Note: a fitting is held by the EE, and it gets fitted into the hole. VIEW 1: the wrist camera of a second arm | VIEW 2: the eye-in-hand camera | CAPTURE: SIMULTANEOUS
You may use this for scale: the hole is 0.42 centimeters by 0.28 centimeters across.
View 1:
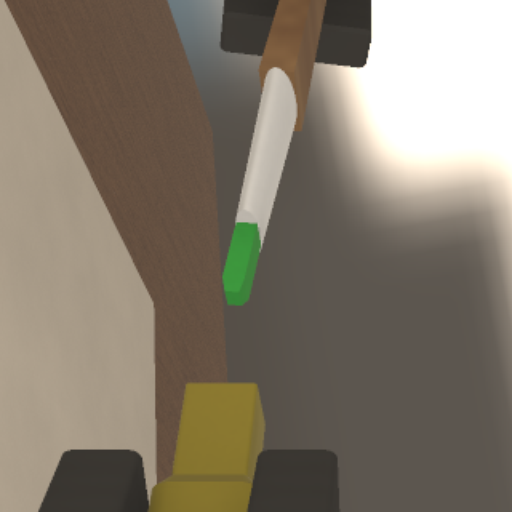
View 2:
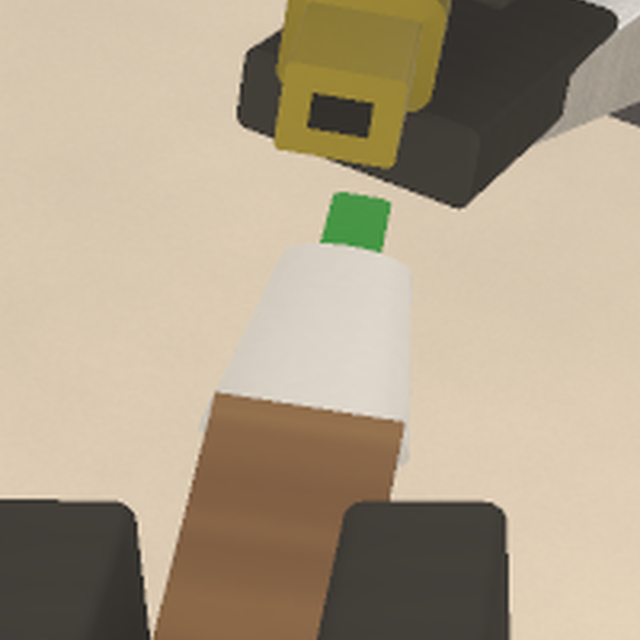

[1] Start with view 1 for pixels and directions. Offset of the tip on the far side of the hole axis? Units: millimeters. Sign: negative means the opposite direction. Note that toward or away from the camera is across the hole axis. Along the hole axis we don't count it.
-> -3
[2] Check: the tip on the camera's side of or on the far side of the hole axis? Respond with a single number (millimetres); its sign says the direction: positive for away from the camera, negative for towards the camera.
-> -3
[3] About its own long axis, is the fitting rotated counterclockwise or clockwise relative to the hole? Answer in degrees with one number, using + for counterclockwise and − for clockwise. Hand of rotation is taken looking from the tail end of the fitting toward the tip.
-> -1
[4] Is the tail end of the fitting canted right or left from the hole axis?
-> Right
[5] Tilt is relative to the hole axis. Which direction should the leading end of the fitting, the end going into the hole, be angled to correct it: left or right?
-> right
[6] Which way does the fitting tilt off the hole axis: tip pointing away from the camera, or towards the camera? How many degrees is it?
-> Away, 1 deg
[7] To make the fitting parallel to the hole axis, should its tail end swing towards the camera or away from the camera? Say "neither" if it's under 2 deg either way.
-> neither
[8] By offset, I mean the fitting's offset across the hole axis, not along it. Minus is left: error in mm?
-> -1 mm
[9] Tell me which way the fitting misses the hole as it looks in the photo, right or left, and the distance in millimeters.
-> Left, 1 millimeter
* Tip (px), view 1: (233, 298)
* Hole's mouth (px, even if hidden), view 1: (226, 405)
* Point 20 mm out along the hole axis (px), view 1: (247, 245)
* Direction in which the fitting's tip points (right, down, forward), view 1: [-0.08, 0.77, -0.63]
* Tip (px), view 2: (361, 205)
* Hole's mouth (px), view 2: (340, 115)
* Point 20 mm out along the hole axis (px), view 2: (295, 272)
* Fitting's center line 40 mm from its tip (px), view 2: (273, 569)
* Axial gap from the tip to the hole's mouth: 11 mm
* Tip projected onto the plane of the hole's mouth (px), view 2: (381, 125)
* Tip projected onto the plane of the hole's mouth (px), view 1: (221, 390)
